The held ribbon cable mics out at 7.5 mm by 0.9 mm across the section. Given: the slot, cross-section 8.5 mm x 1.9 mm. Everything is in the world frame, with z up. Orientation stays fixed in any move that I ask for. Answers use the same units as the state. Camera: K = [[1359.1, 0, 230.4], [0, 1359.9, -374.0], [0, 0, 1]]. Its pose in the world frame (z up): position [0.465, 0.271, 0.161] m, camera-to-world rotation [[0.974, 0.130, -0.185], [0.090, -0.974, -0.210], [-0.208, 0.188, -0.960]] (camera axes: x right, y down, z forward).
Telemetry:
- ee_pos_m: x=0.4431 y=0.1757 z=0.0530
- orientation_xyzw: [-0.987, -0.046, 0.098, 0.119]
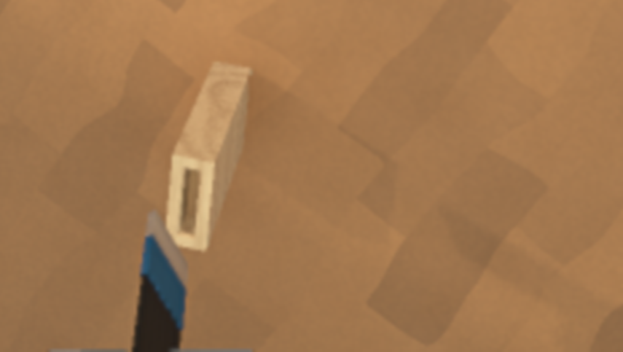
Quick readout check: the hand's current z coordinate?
0.0530
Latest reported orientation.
[-0.987, -0.046, 0.098, 0.119]
